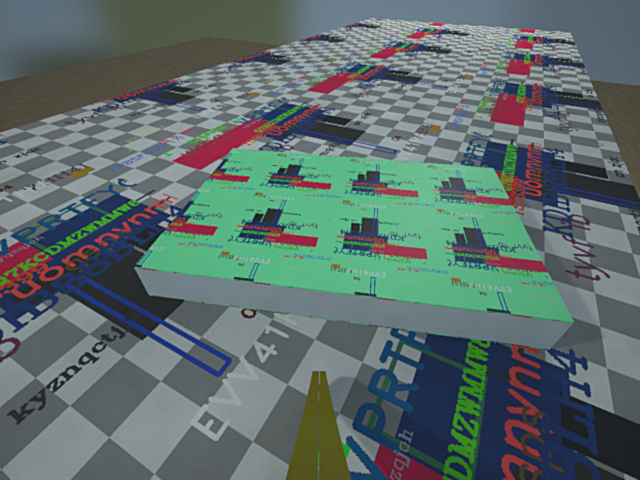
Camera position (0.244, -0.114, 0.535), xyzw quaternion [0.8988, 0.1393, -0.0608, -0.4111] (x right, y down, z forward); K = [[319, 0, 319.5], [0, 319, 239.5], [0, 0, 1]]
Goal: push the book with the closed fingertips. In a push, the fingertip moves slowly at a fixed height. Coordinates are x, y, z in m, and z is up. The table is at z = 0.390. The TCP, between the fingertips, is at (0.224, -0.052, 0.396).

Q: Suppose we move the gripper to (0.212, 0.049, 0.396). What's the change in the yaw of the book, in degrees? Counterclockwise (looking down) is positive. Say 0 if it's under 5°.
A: 0

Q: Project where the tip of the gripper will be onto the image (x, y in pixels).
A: (346, 235)

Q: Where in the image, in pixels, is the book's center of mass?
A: (348, 221)

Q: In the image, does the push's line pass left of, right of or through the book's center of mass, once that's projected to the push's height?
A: Through it

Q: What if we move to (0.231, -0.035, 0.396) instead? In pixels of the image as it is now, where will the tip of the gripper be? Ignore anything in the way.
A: (342, 351)

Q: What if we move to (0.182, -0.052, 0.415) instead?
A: (225, 330)

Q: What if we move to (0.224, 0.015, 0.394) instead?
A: (352, 276)

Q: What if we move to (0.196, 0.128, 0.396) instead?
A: (350, 176)

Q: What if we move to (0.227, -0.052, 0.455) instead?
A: (328, 297)
